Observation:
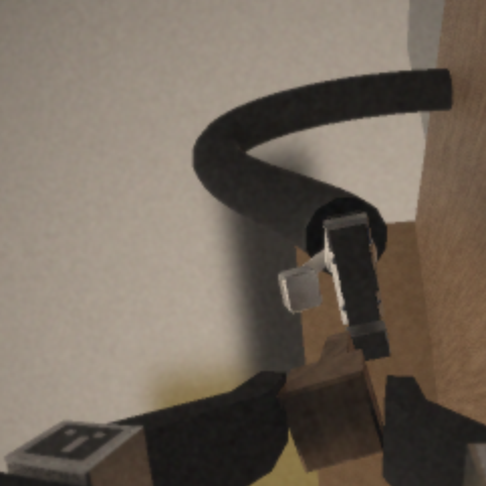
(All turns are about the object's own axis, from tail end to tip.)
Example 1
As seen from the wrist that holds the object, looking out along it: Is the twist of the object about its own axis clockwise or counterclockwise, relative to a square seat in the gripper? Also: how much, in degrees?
17° counterclockwise
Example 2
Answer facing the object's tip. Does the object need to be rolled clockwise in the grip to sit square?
no
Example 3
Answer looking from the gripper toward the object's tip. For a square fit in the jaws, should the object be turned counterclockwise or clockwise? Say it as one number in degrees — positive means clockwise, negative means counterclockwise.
17
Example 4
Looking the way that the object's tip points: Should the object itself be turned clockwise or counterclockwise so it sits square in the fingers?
clockwise
